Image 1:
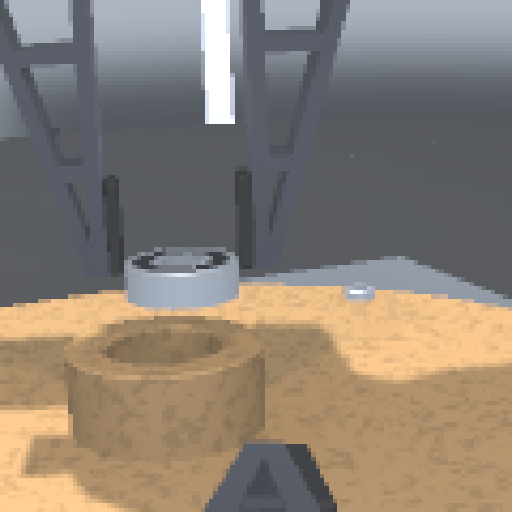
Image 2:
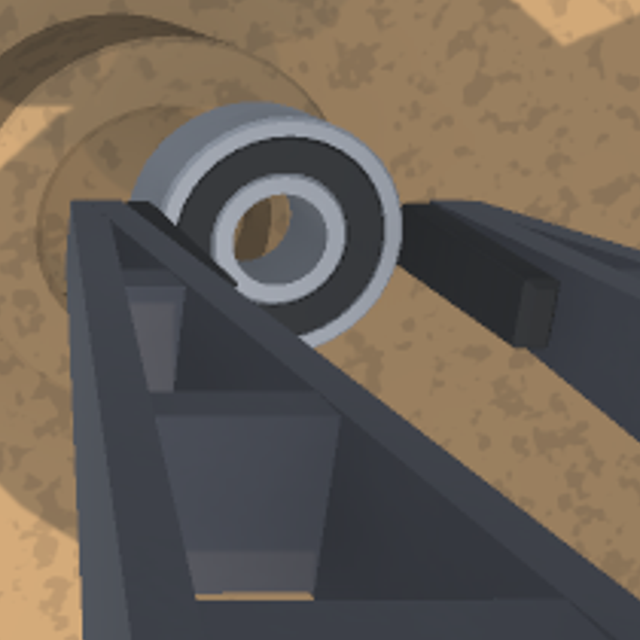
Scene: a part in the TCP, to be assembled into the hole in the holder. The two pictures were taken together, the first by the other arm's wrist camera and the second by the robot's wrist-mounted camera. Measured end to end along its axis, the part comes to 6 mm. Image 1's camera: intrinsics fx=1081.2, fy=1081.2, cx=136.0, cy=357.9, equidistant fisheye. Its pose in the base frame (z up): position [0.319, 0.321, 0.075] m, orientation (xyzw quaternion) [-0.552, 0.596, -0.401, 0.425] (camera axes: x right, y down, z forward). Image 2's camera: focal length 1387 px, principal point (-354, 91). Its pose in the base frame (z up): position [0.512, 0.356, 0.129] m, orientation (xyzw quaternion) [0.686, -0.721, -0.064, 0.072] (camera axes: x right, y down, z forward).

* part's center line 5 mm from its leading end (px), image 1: (181, 263)
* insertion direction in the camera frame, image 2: [-0.02, -0.19, 0.98]
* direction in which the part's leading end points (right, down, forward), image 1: [0.06, 0.95, 0.32]
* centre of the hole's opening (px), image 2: (160, 228)

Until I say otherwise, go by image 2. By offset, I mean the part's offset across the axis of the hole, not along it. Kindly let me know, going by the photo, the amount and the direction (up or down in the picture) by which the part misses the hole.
Up, 2.8 mm

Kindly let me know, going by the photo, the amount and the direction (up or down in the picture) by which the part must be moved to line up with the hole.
Down, 2.8 mm
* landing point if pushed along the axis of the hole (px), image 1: (185, 336)
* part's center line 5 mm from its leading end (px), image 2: (276, 237)
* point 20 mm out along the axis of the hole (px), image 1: (155, 216)
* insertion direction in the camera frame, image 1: [0.06, 0.95, 0.32]
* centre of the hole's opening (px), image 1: (163, 343)
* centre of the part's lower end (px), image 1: (183, 294)
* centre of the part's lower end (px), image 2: (245, 218)
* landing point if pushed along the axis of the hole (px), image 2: (207, 193)

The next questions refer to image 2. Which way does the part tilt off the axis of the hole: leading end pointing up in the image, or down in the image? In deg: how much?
0°
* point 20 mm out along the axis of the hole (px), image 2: (276, 315)

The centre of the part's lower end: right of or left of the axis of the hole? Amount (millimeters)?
3.5 mm right

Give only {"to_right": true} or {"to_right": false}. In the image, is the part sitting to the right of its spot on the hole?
{"to_right": true}

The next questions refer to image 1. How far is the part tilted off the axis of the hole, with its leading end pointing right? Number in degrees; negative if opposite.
0
